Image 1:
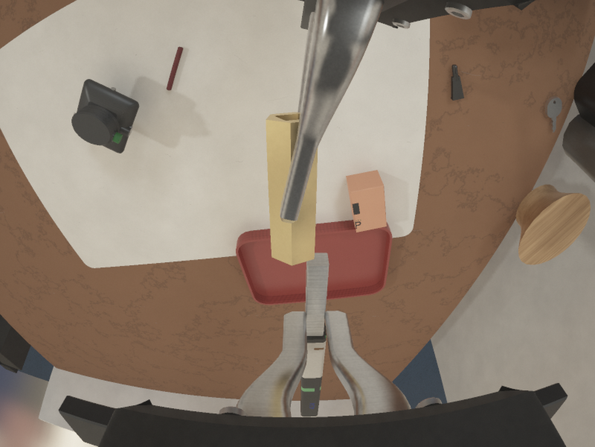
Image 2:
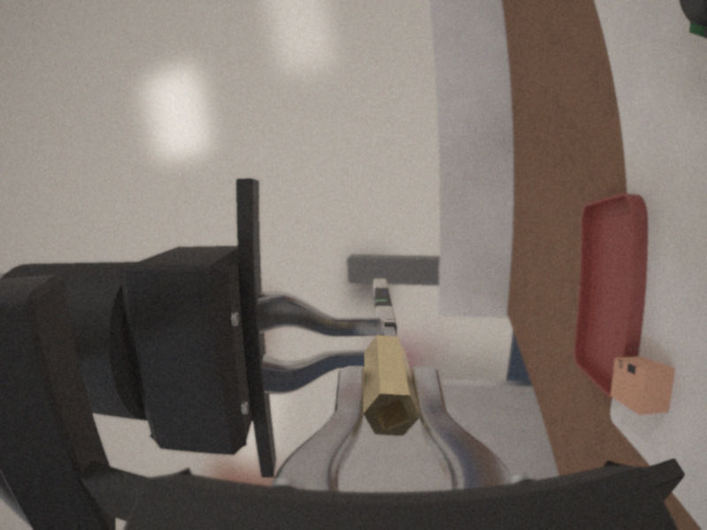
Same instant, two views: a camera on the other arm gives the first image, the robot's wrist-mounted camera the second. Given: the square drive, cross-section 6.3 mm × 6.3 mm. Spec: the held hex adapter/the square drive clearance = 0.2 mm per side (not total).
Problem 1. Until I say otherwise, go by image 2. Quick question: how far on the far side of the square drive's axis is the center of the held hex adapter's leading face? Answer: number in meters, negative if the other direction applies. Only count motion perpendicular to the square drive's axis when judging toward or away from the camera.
-0.0072
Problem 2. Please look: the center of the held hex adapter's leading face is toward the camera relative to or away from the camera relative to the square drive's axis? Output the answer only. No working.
toward
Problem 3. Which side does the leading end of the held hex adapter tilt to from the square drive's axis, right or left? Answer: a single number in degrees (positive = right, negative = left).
0
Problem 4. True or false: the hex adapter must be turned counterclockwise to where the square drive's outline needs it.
False
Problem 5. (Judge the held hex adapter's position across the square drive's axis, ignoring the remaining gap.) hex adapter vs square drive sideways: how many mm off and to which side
1.2 mm, left
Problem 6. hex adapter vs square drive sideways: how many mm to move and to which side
1.2 mm, right
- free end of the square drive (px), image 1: [317, 259]
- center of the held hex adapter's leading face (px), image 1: [293, 251]
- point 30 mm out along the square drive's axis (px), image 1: [321, 161]
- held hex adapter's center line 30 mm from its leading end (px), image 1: [293, 147]
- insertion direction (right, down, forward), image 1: [0.00, 0.87, 0.50]
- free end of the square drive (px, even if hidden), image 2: [390, 366]
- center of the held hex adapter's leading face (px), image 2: [385, 352]
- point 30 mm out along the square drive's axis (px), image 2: [396, 413]
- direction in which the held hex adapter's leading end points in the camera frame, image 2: [0.04, -0.17, 0.98]
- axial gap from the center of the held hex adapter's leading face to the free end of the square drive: 0.0043 m
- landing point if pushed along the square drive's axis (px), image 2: [384, 347]
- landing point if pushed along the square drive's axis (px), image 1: [293, 263]
